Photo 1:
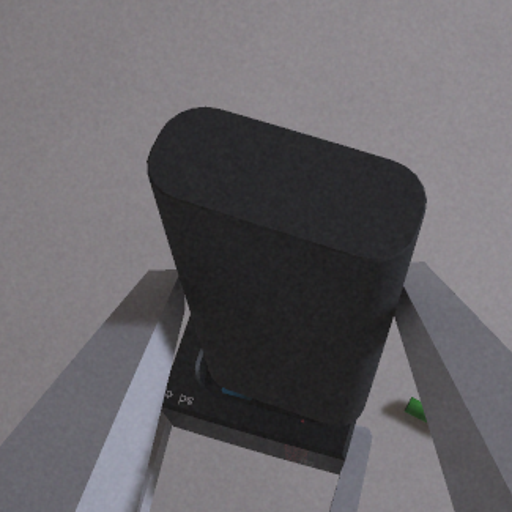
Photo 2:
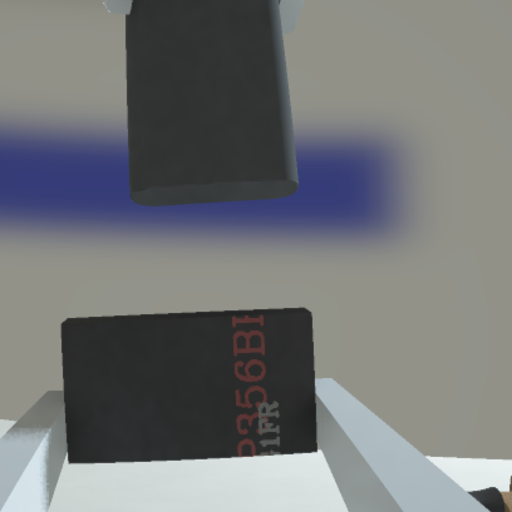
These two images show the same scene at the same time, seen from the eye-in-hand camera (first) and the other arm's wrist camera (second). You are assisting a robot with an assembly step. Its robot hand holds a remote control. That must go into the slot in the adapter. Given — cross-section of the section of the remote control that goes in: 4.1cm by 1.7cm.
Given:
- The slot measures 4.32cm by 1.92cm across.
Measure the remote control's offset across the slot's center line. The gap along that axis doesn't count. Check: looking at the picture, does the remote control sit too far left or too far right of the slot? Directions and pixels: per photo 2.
Too far right
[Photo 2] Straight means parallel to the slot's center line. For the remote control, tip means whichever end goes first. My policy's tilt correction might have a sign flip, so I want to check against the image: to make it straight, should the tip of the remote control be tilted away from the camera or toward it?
The tip should be tilted away from the camera.
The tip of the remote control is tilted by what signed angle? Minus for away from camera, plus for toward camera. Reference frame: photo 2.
+2°
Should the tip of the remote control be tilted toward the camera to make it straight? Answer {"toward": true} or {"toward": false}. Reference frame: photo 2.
{"toward": false}
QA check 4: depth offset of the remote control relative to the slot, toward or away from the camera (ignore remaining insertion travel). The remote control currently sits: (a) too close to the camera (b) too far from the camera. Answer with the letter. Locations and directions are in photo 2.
a
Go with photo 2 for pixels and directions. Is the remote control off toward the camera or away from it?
toward
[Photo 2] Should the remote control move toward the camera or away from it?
away
